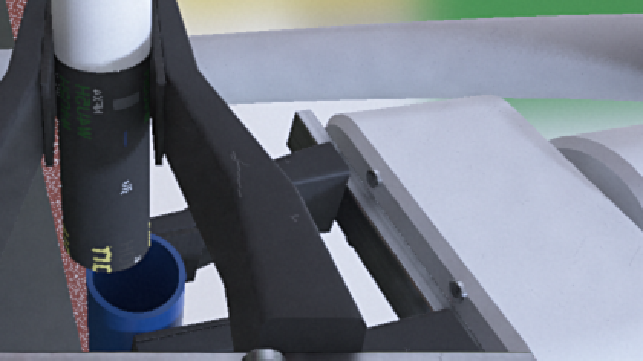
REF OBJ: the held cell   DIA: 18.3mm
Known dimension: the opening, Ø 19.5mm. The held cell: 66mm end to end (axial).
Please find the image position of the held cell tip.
(106, 239)

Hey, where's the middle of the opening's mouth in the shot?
(135, 272)

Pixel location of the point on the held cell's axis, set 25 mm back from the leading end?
(104, 141)

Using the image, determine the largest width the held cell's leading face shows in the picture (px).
87

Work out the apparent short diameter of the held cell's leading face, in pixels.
65

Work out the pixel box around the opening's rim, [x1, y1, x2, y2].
[91, 235, 179, 312]

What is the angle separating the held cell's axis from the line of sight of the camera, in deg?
46

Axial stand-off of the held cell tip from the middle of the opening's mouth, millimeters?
14 mm

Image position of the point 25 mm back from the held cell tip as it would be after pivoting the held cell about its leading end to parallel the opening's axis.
(105, 153)

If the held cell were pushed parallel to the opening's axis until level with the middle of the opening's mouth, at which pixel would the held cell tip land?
(107, 282)

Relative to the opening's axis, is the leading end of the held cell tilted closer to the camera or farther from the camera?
Closer

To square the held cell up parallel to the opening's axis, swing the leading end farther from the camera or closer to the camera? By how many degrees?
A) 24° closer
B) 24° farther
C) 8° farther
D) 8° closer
C

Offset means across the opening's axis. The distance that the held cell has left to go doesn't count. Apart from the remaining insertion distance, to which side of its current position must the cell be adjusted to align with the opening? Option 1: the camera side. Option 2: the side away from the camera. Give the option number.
2

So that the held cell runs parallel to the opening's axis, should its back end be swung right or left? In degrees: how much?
1° right

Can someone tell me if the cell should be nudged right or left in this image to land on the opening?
It should be nudged right.

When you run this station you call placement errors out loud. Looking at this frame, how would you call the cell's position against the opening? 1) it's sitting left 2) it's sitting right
1
